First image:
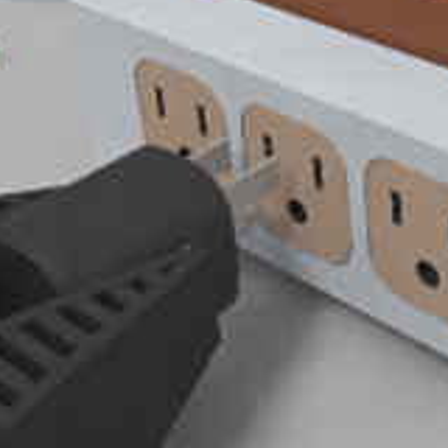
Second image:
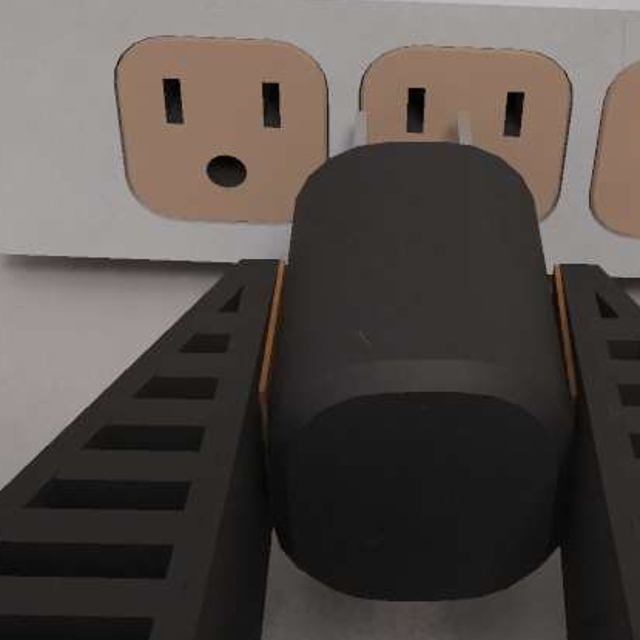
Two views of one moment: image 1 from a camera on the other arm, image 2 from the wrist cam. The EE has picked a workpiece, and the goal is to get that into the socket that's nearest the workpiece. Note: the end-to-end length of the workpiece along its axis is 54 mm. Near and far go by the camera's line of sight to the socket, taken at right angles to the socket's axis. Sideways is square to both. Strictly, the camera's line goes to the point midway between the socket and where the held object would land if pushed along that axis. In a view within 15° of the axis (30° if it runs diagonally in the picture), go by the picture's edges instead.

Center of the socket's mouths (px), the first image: [295, 185]
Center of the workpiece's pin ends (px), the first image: [255, 184]
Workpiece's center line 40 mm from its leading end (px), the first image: [94, 280]
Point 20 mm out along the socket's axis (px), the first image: [216, 233]
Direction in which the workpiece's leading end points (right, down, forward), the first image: [0.73, -0.39, 0.56]
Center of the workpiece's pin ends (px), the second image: [411, 163]
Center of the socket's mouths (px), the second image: [462, 144]
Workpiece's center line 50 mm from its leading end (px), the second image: [420, 466]
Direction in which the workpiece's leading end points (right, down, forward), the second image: [-0.01, -0.54, 0.84]
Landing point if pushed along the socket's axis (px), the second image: [412, 146]
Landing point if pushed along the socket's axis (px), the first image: [270, 176]
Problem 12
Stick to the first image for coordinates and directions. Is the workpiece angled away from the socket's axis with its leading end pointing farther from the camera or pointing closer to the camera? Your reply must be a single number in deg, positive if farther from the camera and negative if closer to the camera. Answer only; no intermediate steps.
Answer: 3
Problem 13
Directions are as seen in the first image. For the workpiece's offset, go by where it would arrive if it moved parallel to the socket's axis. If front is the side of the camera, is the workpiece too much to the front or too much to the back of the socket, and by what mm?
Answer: Too much to the back, 5 mm.
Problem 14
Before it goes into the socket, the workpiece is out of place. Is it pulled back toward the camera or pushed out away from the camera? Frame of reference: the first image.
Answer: Pushed out
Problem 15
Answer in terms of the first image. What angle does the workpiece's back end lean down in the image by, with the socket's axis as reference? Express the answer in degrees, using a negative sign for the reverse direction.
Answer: 0
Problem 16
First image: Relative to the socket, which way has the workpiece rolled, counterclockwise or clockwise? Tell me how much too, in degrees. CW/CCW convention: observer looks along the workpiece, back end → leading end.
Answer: Counterclockwise, 2 degrees
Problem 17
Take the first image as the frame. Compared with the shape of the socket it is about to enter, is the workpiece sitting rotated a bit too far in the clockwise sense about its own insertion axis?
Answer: No
